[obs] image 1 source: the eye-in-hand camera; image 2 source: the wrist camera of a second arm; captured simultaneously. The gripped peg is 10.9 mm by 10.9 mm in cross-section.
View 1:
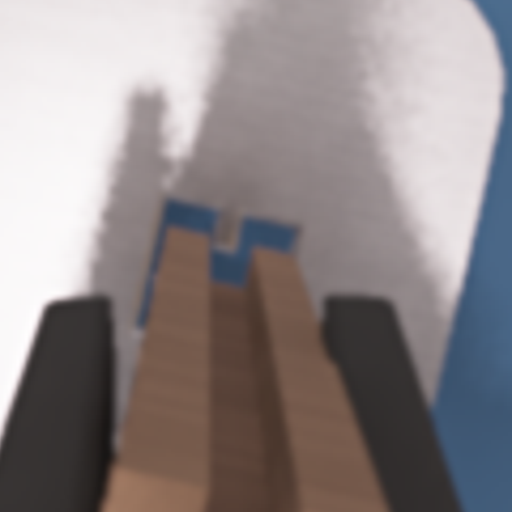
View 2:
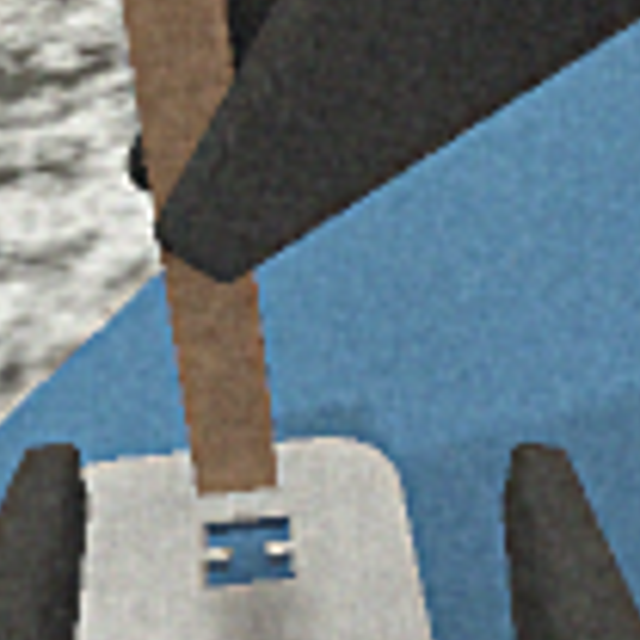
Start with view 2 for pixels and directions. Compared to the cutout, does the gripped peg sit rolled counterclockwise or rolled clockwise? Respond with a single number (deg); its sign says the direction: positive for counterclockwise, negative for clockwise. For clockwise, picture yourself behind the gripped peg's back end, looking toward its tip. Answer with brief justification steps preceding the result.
Across its tip, its midline runs from [197, 469] to [276, 460]
Matched to the cutout, that would run from [197, 469] to [276, 460]
So it's rolled about 0°
=> 0
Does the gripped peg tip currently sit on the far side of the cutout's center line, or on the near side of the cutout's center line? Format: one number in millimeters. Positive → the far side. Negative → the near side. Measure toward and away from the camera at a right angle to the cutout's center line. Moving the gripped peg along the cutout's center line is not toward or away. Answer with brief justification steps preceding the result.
Tip at [236, 465], cutout at [247, 547]
Gap along the axis ≈ 15.6 mm
Pushed straight in, it lands at [247, 547]
Its miss has a component of 0.2 px to the far side
Scale that way ≈ 5.09 px/mm
Offset = 0.2 / 5.09 = 0.0 mm
=> 0.0
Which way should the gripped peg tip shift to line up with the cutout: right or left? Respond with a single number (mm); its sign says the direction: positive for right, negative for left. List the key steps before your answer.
Tip at [236, 465], cutout at [247, 547]
Gap along the axis ≈ 15.6 mm
Pushed straight in, it lands at [247, 547]
Its miss has a component of 0.1 px left
Scale that way ≈ 7.0 px/mm
Offset = 0.1 / 7.0 = 0.0 mm
=> 0.0
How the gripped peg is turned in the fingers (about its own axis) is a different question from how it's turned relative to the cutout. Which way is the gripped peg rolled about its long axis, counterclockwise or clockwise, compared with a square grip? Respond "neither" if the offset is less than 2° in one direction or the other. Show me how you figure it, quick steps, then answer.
Across its tip, its midline runs from [197, 469] to [276, 460]
Square in the fingers, that would run from [198, 475] to [274, 454]
So it's rolled about 13° clockwise
=> Clockwise
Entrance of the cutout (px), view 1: [216, 279]
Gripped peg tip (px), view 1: [217, 305]
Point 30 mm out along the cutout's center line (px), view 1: [216, 334]
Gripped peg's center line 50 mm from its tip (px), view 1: [219, 442]
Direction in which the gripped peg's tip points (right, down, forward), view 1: [0.00, 0.04, 1.00]
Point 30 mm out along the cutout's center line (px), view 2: [225, 382]
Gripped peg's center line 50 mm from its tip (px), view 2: [194, 144]
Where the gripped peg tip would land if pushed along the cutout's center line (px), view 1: [216, 279]
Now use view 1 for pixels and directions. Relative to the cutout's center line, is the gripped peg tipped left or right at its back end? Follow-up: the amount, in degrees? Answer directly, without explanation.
0°
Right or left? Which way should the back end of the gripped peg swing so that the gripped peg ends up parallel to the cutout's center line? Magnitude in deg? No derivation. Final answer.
0°
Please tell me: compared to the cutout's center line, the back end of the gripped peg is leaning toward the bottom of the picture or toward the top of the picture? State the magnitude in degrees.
0°
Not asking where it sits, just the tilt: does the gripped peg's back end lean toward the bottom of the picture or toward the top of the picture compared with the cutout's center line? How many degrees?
0°
